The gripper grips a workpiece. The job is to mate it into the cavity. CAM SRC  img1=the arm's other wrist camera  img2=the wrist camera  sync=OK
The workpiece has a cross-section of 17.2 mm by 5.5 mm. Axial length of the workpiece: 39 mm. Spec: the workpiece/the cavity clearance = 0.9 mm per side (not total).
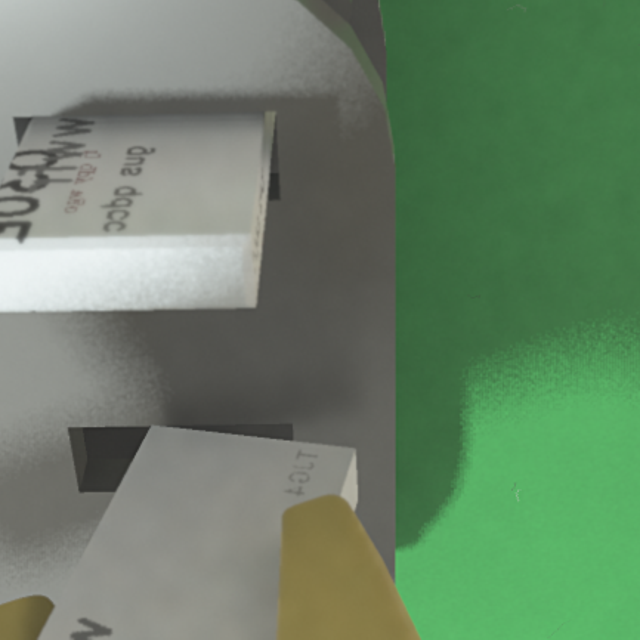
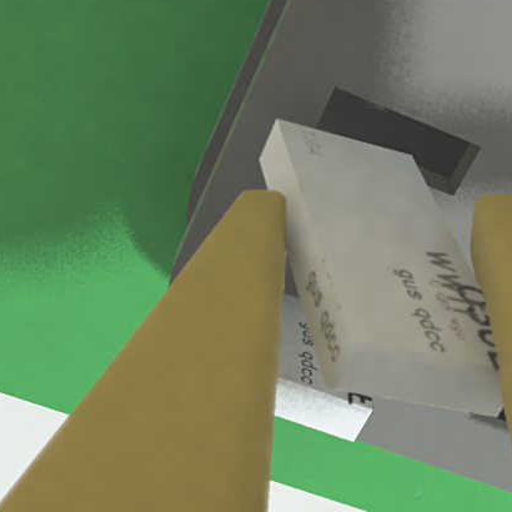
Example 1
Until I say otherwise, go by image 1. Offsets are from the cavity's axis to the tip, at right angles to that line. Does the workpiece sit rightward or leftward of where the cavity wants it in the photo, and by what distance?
Rightward, 6.0 mm
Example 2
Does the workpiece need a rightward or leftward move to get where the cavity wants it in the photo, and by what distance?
Leftward, 6.0 mm
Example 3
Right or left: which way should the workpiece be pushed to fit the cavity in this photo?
It should be pushed to the left.
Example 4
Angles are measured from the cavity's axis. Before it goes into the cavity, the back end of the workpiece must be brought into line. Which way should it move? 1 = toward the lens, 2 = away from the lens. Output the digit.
1
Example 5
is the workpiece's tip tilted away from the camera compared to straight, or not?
no
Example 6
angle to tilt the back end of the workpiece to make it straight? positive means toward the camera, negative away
+3°
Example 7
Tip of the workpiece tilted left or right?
Right
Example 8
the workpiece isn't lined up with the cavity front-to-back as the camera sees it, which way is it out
forward, toward the camera
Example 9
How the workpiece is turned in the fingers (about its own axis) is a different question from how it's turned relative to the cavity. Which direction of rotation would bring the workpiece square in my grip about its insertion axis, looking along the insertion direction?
Counterclockwise
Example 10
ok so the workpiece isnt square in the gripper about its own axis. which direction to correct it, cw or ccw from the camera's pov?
ccw
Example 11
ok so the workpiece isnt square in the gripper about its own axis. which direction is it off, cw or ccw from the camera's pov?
cw
